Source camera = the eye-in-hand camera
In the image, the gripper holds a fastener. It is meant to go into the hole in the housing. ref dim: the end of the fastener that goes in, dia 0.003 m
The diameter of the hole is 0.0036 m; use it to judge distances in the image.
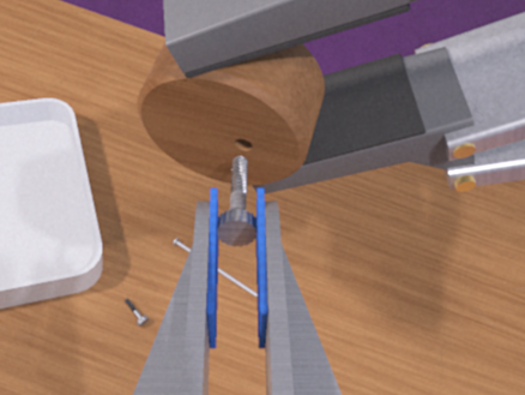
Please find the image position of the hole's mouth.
(243, 144)

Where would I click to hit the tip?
(240, 161)

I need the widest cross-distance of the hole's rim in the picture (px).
19

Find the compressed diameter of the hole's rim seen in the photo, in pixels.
11

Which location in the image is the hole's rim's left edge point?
(234, 141)

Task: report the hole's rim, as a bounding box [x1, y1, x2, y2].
[234, 138, 252, 150]

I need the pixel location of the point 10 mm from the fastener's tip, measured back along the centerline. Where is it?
(238, 199)

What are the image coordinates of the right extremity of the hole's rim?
(252, 148)

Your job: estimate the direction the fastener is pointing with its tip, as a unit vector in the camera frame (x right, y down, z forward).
[0.04, -0.70, 0.72]

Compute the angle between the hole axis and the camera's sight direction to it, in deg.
55.8

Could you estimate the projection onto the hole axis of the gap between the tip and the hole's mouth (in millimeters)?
2.0

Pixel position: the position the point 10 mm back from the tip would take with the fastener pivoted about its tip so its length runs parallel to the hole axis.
(224, 204)

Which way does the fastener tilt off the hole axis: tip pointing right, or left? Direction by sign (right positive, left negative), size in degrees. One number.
-11.6

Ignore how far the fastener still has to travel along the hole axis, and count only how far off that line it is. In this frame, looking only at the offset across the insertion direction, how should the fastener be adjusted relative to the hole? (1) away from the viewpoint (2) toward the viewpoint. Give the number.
2

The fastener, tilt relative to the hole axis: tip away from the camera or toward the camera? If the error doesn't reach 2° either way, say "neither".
away

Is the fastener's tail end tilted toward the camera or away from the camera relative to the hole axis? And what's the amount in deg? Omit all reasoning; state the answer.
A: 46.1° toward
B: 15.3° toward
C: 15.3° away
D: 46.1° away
B
